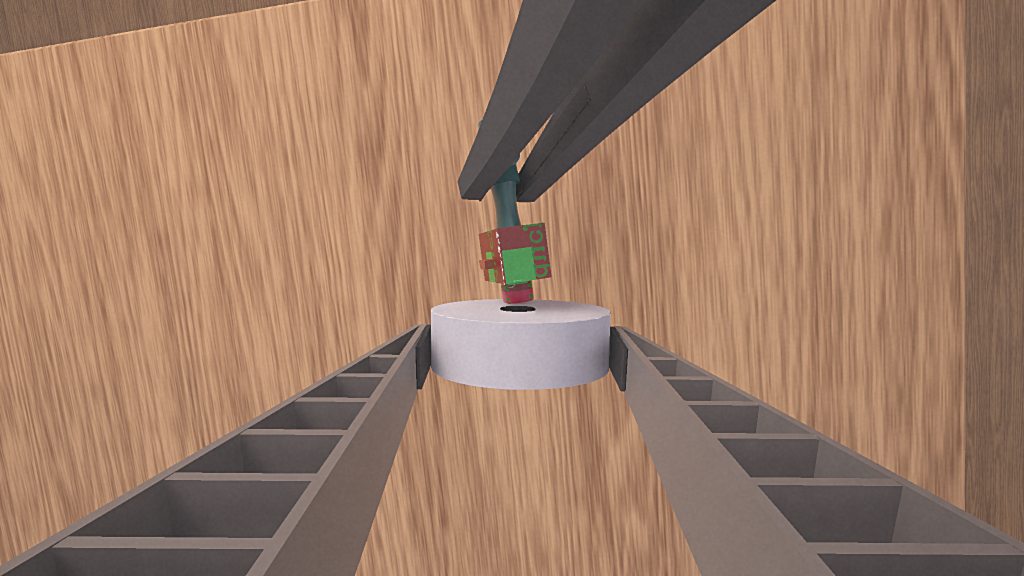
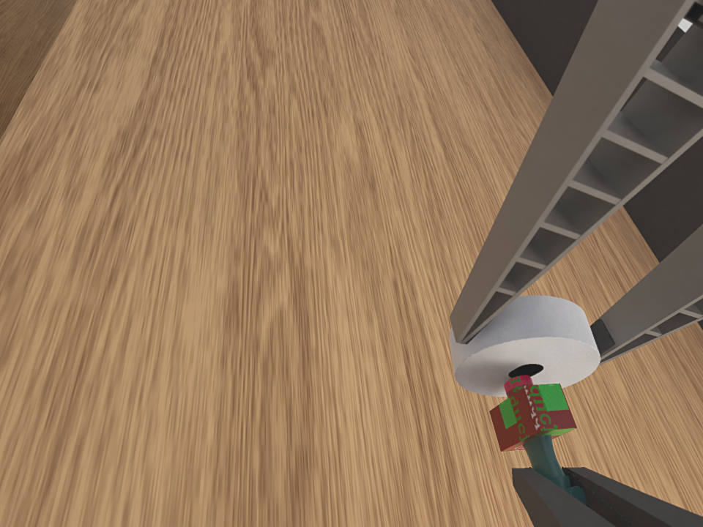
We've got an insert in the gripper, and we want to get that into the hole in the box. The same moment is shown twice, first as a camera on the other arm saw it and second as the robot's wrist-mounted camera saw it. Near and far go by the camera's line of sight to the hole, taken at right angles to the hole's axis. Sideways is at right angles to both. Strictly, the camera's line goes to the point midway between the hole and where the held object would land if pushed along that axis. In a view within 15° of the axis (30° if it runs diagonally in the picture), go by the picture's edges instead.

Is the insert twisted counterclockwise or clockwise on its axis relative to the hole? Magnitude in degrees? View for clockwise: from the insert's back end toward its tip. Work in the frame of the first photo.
counterclockwise, 13 deg
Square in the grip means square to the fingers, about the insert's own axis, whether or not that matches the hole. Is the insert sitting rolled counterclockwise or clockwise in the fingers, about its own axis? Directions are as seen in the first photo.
clockwise
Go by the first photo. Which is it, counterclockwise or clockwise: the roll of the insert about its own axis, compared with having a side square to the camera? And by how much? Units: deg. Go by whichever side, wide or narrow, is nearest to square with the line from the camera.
counterclockwise, 14 deg
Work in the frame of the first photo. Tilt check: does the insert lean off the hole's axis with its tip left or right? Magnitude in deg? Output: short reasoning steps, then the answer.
Tip at [518, 301]
30 mm back along its center line: [504, 198]
If it were straight, that would be at [519, 197]
The difference has a component of 14.9 px left
At about 3.48 px/mm, that's 14.9 / 3.48 = 4.3 mm
Its back end leans asin(4.3 / 30) = 8° that way, so its tip points right
Answer: right, 8 deg
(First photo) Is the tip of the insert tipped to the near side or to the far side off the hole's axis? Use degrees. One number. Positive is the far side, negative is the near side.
0
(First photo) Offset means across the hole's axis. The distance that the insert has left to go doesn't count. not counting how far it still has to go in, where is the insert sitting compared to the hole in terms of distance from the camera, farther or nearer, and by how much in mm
farther, 5.0 mm
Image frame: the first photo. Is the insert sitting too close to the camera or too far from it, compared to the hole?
Too far
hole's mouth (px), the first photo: [517, 308]
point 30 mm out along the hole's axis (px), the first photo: [519, 201]
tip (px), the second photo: [516, 380]
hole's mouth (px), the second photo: [525, 371]
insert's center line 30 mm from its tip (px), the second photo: [545, 468]
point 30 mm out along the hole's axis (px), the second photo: [546, 458]
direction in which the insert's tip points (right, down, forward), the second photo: [-0.12, -0.83, 0.55]
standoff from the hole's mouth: 1.6 mm
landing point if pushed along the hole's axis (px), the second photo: [515, 376]
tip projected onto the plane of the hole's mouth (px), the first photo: [518, 306]
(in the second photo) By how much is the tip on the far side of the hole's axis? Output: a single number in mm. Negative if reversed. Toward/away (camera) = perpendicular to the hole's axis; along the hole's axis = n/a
+3.4
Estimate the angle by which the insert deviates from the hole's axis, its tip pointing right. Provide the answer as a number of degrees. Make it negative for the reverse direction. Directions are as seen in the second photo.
-5
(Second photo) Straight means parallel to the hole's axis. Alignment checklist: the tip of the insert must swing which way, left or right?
right
